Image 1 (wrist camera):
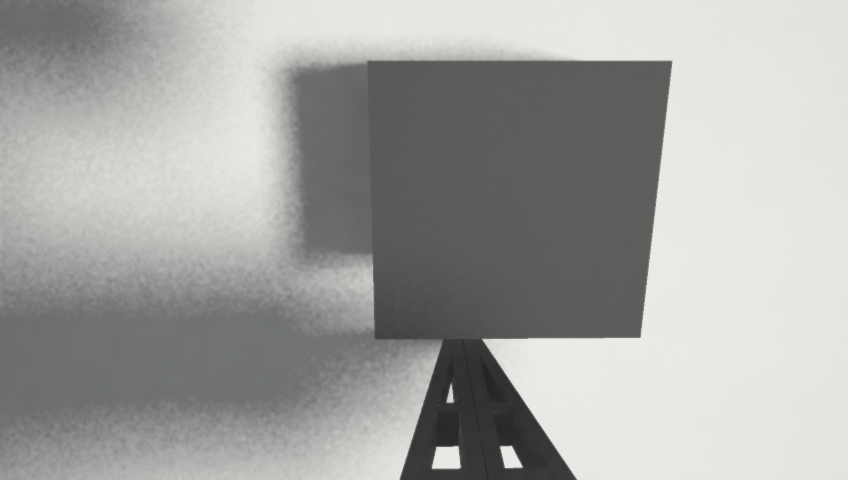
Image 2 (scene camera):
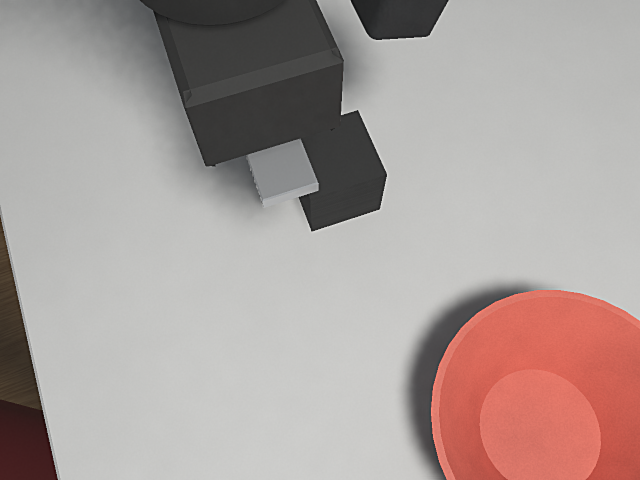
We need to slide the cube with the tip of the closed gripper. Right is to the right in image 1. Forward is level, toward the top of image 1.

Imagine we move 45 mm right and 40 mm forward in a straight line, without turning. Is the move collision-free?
No
